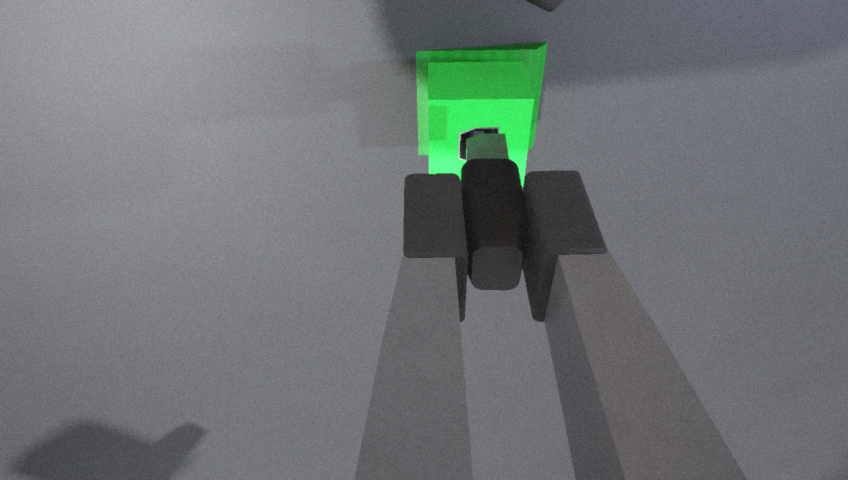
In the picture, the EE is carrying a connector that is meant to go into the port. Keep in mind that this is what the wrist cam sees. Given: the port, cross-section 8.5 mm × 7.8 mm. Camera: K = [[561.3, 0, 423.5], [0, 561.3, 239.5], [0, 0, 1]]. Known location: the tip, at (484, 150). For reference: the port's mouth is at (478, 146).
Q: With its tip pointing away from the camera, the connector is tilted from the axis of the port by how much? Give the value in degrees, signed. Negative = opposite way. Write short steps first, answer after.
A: If it were straight, the connector would be seen about 34° from end-on
It's seen about 32° from end-on
Its back end leans 34 - 32 = 2° toward the camera, so its tip points away from the camera
Final answer: 2
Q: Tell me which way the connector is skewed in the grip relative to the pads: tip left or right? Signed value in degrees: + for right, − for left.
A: 3
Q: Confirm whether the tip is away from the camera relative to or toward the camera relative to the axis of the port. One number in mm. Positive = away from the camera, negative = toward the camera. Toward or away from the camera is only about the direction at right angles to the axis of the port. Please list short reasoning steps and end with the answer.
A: Tip at (484, 150), port at (478, 146)
Gap along the axis ≈ 9.3 mm
Pushed straight in, it lands at (481, 125)
Its miss has a component of 19.5 px toward the camera
Scale that way ≈ 4.07 px/mm
Offset = 19.5 / 4.07 = 4.8 mm
Final answer: -4.8
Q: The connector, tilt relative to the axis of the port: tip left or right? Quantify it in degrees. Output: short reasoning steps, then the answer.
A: Tip at (484, 150)
30 mm back along its center line: (494, 252)
If it were straight, that would be at (499, 257)
The difference has a component of 4.2 px left
At about 6.48 px/mm, that's 4.2 / 6.48 = 0.6 mm
Its back end leans asin(0.6 / 30) = 1° that way, so its tip points right
Final answer: Right, 1°
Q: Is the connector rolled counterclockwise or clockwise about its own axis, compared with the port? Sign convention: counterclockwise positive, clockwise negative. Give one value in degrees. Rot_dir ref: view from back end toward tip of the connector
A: 0
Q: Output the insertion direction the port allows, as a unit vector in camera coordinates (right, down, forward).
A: [0.00, -0.67, 0.74]
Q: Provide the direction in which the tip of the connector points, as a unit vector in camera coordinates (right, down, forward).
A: [0.03, -0.65, 0.76]
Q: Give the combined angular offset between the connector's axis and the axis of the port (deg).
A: 2°
